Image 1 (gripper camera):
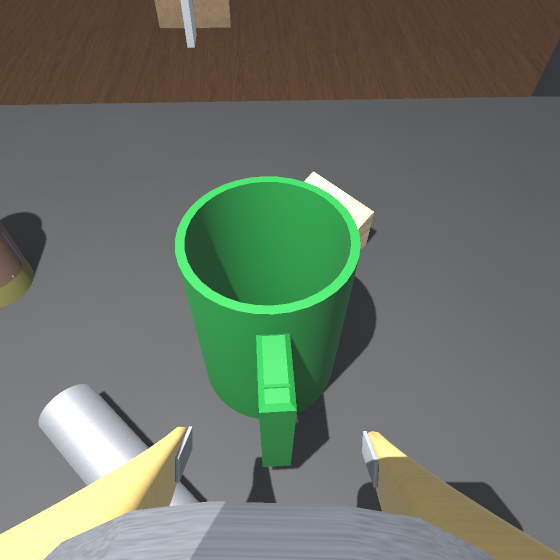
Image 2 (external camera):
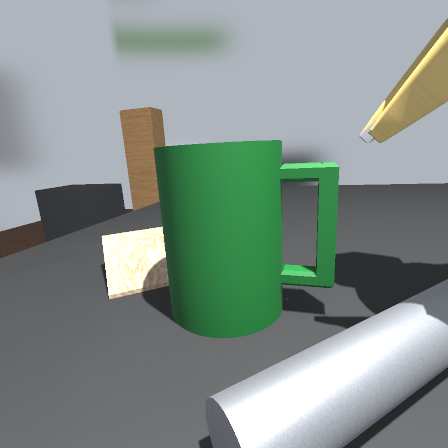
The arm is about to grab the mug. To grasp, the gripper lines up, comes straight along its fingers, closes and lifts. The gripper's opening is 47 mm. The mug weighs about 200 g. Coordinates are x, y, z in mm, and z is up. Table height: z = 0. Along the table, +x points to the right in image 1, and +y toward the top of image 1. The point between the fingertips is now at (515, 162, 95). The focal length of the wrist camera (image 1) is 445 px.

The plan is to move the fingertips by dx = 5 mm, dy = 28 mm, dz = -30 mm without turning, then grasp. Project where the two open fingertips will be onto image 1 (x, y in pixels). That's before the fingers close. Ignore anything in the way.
(226, 386) and (352, 389)

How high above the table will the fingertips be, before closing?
65 mm

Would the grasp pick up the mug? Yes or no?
Yes

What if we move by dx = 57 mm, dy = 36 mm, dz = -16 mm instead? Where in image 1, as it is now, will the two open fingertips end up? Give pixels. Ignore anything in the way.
(370, 351) and (503, 355)
